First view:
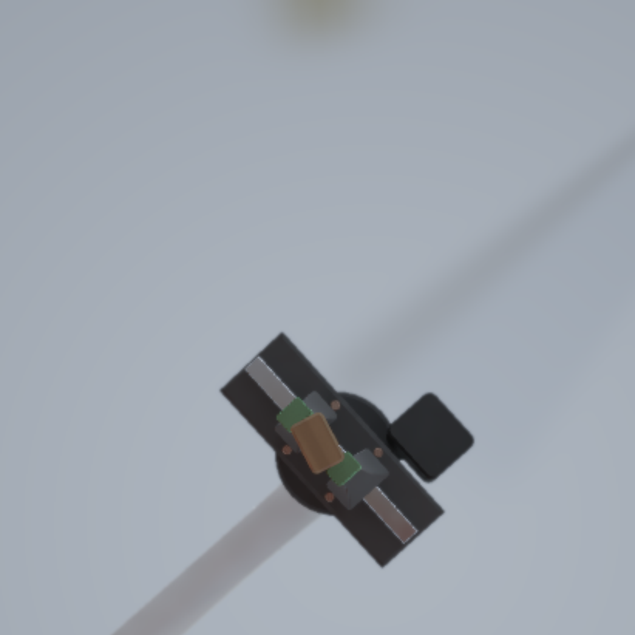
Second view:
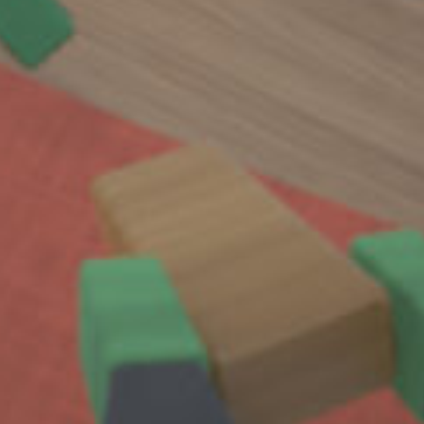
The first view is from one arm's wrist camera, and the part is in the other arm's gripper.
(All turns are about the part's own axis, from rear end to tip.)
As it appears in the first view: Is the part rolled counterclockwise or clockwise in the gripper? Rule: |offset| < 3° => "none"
Clockwise
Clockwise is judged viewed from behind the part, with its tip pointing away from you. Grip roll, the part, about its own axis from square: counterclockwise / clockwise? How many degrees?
Counterclockwise, 15°
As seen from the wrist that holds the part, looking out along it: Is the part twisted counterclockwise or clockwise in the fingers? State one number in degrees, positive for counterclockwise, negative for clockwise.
15
